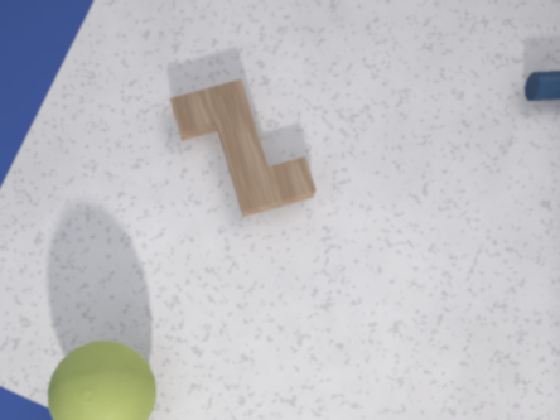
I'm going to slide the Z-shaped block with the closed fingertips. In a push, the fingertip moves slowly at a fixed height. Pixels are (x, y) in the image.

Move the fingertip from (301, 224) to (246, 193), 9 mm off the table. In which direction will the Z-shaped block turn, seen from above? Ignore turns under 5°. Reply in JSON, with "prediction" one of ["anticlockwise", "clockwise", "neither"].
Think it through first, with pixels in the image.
In the image, it goes mostly left.
The center of mass is at (242, 148).
The push's line passes below the center of mass.
Pushing left, below the center of mass, turns it clockwise.
Answer: {"prediction": "clockwise"}
